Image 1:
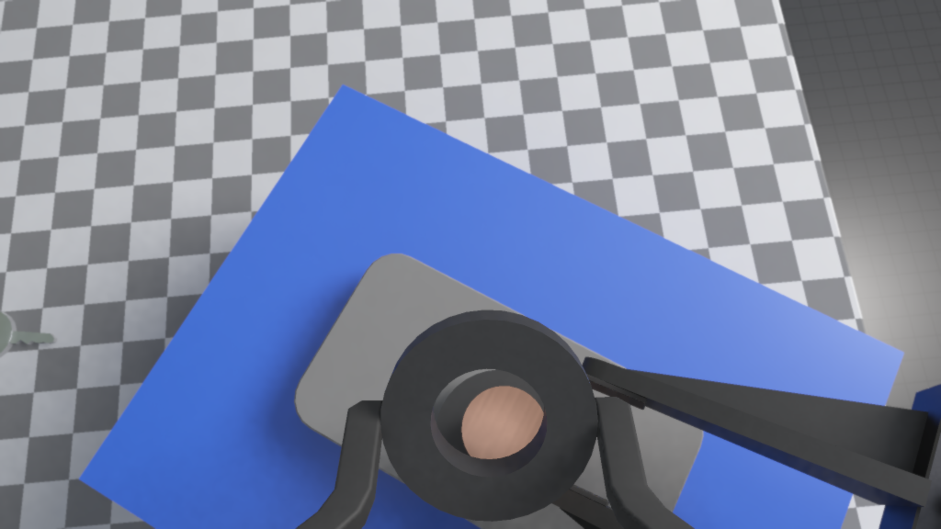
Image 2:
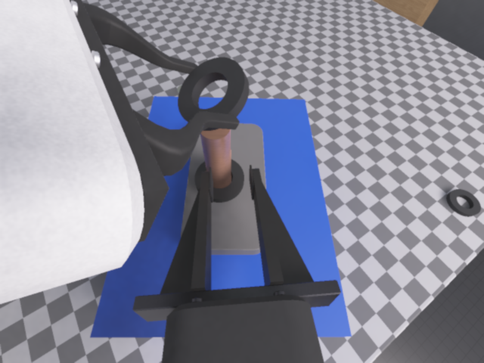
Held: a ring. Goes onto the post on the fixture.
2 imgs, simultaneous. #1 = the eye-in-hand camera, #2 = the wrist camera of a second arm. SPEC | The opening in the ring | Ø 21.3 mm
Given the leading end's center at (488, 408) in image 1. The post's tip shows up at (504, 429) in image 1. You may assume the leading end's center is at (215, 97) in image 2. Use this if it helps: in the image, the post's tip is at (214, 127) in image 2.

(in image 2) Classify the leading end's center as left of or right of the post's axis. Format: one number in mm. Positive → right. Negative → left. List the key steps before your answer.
Leading end at (215, 97), post at (214, 127)
Gap along the axis ≈ 18.3 mm
Pushed straight on, it lands at (217, 121)
Its miss has a component of 2.9 px right
Scale that way ≈ 1.67 px/mm
Offset = 2.9 / 1.67 = 1.7 mm
Answer: 1.7

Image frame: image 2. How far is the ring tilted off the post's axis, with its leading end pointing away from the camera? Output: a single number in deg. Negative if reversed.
11

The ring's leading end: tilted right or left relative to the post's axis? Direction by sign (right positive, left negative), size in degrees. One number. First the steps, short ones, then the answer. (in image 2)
Leading end at (215, 97)
10 mm back along its center line: (205, 86)
If it were straight, that would be at (214, 81)
The difference has a component of 8.7 px left
At about 1.99 px/mm, that's 8.7 / 1.99 = 4.4 mm
Its top leans asin(4.4 / 10) = 26° that way, so its leading end points right
Answer: 26

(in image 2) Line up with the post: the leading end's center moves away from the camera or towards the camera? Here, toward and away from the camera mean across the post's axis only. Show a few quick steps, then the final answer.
Leading end at (215, 97), post at (214, 127)
Gap along the axis ≈ 18.3 mm
Pushed straight on, it lands at (217, 121)
Its miss has a component of 5.4 px away from the camera
Scale that way ≈ 1.23 px/mm
Offset = 5.4 / 1.23 = 4.4 mm
Answer: Towards
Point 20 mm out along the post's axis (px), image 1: (506, 425)
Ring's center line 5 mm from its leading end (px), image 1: (488, 420)
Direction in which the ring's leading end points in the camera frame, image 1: [0.02, -0.21, 0.98]
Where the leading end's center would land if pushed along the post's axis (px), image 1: (488, 413)

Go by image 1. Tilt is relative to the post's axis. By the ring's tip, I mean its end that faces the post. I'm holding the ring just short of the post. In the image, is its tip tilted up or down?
Up
